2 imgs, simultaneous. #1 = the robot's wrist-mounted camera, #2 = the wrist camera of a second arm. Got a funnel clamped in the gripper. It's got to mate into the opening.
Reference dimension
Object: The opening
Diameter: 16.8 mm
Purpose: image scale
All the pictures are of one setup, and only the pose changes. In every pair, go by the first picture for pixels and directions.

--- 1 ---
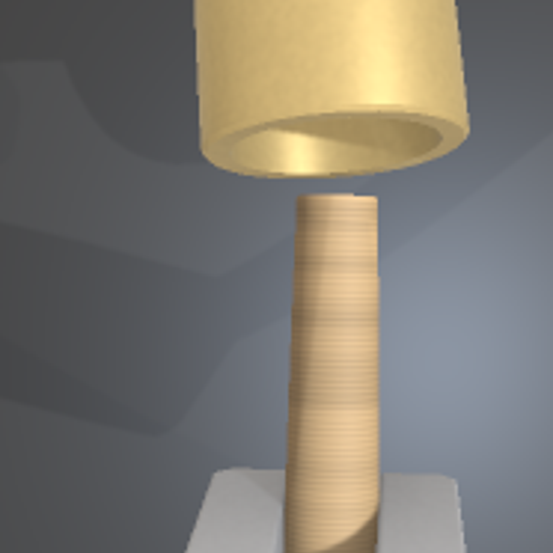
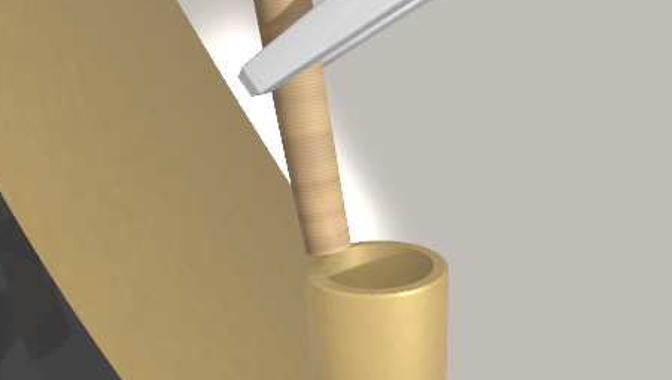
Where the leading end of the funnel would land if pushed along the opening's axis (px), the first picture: [335, 169]

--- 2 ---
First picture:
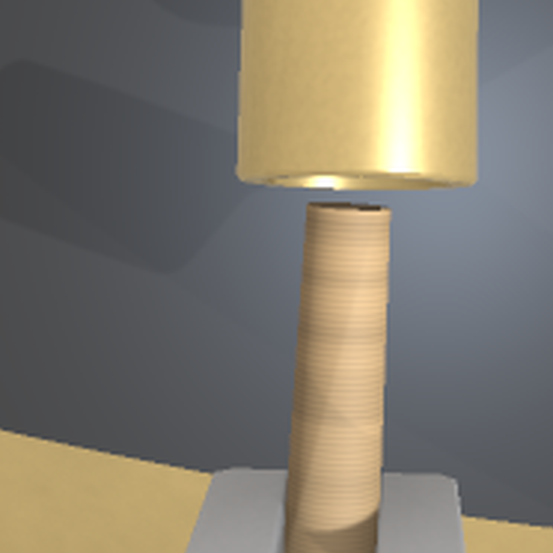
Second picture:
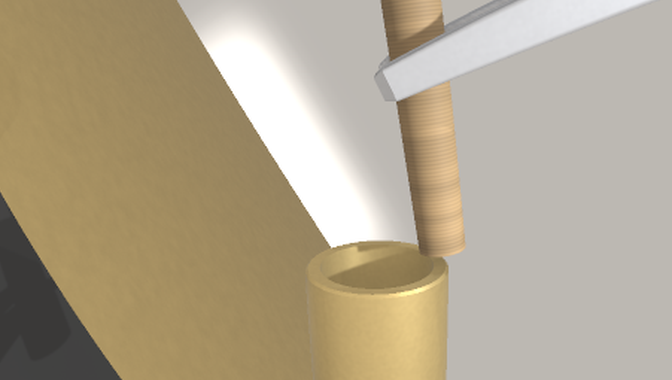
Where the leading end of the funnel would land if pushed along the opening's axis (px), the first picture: [349, 176]

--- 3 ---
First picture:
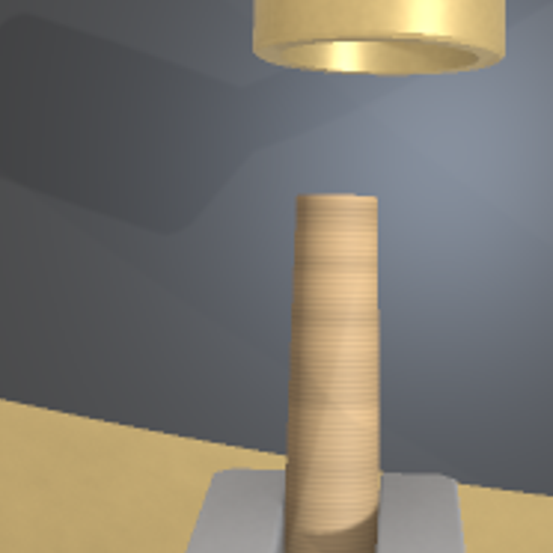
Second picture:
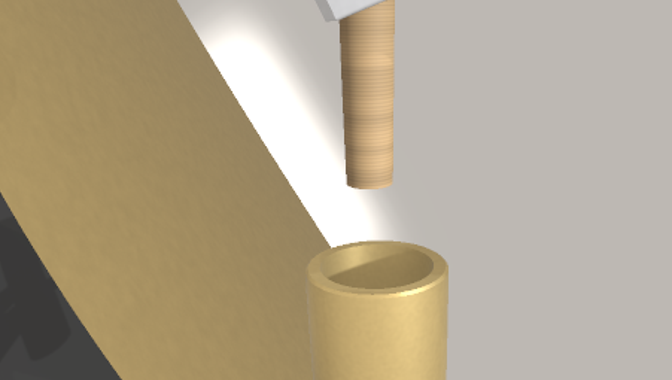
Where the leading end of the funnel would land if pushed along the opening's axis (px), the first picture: [340, 59]

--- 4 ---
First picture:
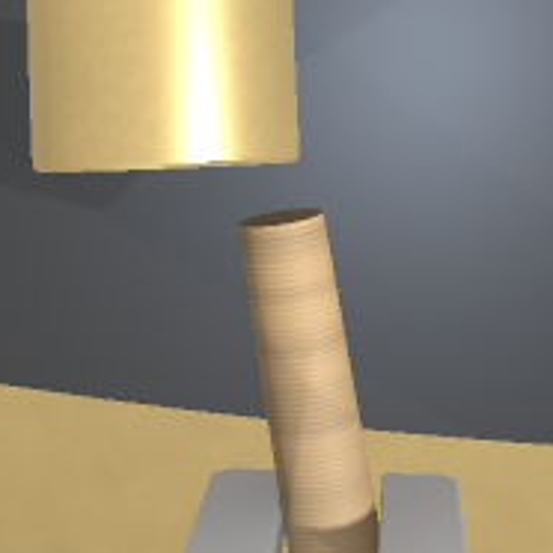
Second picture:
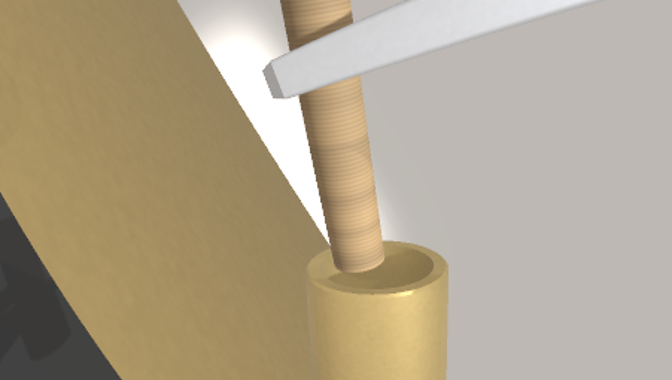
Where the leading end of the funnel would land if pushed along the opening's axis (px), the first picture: [278, 162]

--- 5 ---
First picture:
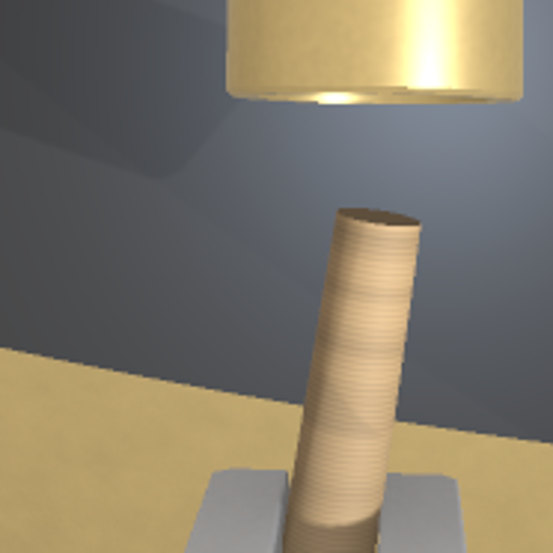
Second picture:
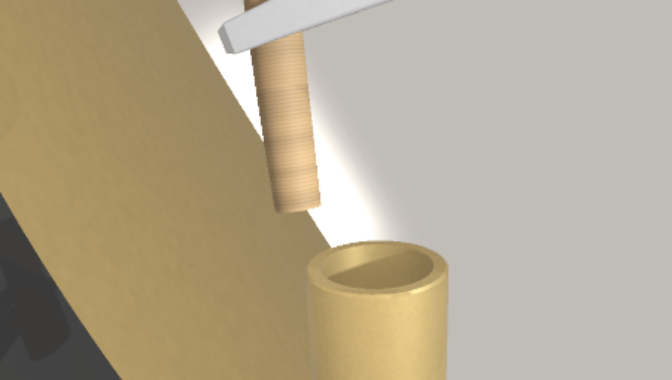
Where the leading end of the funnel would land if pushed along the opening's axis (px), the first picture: [380, 104]
